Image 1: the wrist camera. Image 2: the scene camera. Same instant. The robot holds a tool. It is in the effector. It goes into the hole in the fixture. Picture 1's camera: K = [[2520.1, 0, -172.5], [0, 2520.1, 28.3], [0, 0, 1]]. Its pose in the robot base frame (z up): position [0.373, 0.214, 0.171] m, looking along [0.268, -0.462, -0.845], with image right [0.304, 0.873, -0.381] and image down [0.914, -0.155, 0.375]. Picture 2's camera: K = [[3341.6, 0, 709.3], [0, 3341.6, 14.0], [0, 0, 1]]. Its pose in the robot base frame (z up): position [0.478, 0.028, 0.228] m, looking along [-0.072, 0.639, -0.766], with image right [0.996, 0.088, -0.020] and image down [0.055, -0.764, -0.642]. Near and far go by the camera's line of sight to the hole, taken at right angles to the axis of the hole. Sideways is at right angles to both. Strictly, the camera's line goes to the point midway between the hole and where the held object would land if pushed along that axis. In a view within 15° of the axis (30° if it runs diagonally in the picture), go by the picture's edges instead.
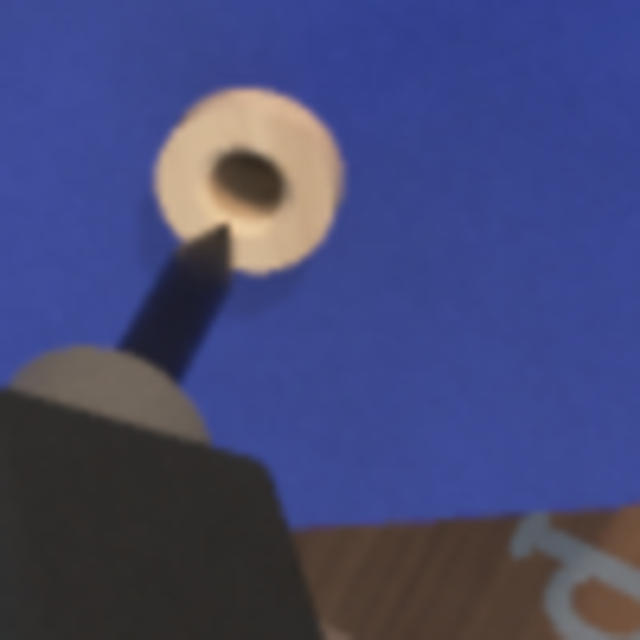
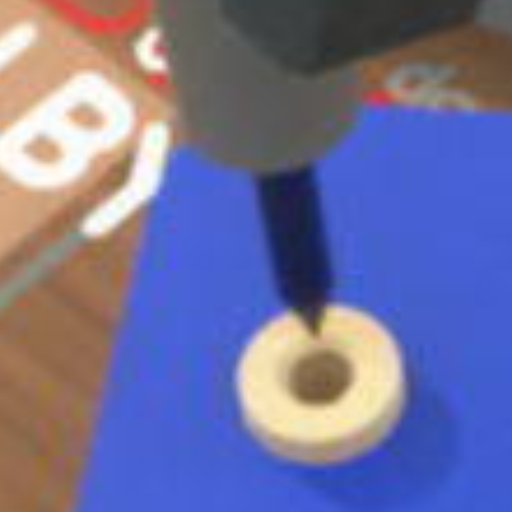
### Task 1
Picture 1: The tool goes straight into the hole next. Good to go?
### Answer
Yes. It's lined up and straight, so slide it straight in.
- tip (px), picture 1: (226, 226)
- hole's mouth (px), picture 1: (243, 190)
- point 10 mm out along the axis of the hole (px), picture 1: (204, 260)
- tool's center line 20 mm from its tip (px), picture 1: (138, 383)
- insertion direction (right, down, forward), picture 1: [0.38, -0.37, 0.85]
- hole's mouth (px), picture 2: (319, 372)
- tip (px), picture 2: (315, 334)
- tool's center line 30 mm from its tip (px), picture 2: (263, 69)
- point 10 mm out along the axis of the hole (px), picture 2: (303, 292)
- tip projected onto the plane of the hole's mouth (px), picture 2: (322, 372)
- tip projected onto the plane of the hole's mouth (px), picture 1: (244, 193)
